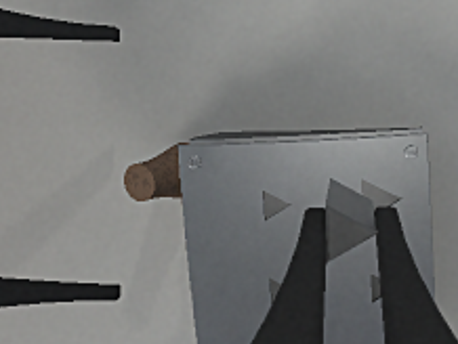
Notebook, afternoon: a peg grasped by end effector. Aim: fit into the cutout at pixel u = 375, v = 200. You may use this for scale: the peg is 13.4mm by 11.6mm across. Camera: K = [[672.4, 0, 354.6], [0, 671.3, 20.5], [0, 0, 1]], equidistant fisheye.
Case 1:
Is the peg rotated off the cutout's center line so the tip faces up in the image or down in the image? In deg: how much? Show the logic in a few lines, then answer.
Tip at [344, 200]
30 mm back along its center line: [344, 222]
If it were straight, that would be at [343, 224]
The difference has a component of 2.4 px up in the image
At about 4.07 px/mm, that's 2.4 / 4.07 = 0.6 mm
Its tail end leans asin(0.6 / 30) = 1° that way, so its tip points down in the image
So: Down, 1°
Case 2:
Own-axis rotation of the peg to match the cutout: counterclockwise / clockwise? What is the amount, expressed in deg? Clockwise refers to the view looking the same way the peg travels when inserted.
Counterclockwise, 2°
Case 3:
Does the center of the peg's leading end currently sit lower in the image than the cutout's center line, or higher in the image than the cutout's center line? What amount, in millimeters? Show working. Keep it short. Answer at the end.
Tip at [344, 200], cutout at [375, 200]
Gap along the axis ≈ 21.5 mm
Pushed straight in, it lands at [345, 187]
Its miss has a component of 13.0 px up in the image
Scale that way ≈ 3.12 px/mm
Offset = 13.0 / 3.12 = 4.2 mm
So: Higher, 4.2 mm
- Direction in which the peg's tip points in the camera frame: [-0.01, 0.10, 1.00]
